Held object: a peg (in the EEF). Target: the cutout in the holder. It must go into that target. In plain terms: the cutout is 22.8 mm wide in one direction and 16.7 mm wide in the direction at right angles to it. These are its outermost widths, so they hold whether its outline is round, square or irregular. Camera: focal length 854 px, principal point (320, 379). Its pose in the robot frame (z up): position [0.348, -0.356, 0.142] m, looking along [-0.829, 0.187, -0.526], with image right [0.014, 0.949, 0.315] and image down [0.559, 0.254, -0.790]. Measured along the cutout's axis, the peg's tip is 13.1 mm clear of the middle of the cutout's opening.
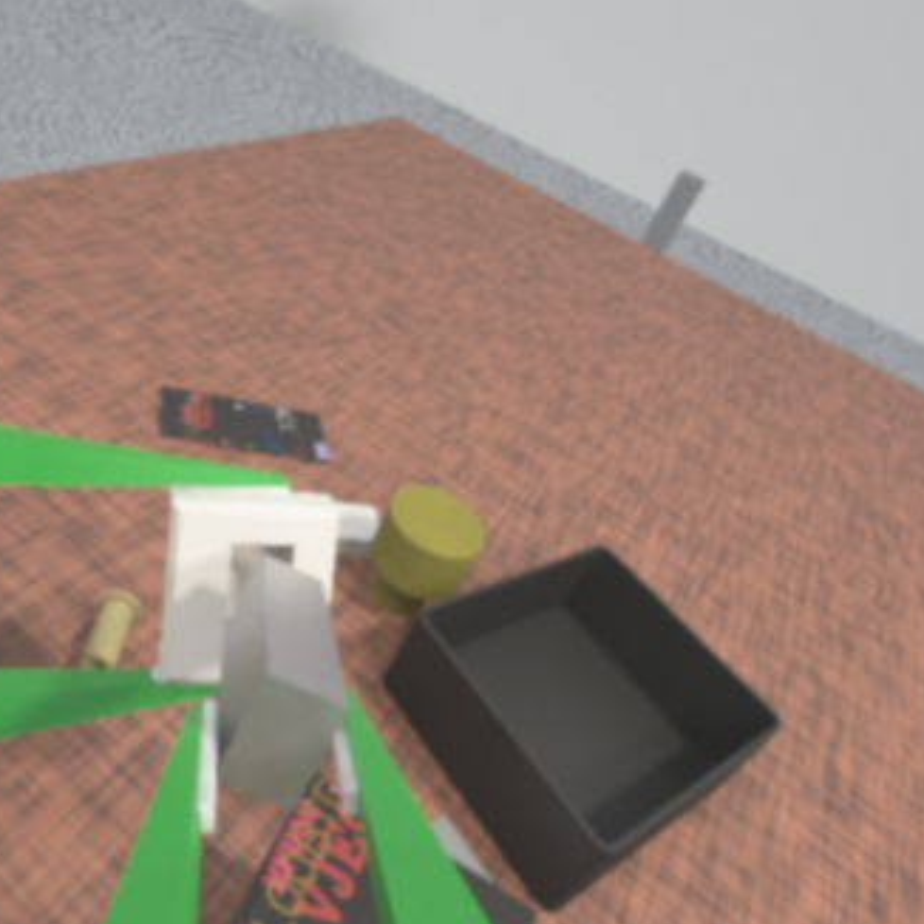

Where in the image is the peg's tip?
(273, 606)
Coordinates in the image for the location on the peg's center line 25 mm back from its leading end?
(276, 654)
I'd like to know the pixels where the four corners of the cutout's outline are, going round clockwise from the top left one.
(231, 542), (295, 544), (288, 628), (224, 627)
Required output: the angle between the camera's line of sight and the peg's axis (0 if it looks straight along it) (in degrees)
24 degrees
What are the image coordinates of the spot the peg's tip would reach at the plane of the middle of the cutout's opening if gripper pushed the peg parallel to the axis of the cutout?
(268, 587)
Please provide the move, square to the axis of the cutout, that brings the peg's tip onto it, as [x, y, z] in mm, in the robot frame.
[0.0, -2.1, 0.0]
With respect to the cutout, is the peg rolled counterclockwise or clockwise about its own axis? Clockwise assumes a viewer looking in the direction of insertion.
Clockwise
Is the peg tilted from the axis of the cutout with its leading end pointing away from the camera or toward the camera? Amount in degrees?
Toward, 1 degree
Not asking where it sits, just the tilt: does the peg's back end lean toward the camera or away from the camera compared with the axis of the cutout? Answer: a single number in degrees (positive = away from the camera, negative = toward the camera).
1
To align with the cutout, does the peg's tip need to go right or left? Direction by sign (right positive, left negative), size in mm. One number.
-2
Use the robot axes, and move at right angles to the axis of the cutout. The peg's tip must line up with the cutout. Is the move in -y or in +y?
-y
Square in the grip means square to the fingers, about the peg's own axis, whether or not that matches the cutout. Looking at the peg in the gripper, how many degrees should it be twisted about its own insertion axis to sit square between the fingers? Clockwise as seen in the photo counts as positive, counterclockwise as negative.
-31°
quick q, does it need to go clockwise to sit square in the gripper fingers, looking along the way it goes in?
no
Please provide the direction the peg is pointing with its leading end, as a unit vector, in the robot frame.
[-0.91, 0.07, -0.42]
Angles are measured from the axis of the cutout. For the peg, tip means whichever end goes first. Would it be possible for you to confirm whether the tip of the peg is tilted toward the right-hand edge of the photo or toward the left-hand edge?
It is tilted toward the right-hand edge.
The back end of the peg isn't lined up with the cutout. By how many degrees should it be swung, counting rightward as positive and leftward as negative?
+6°
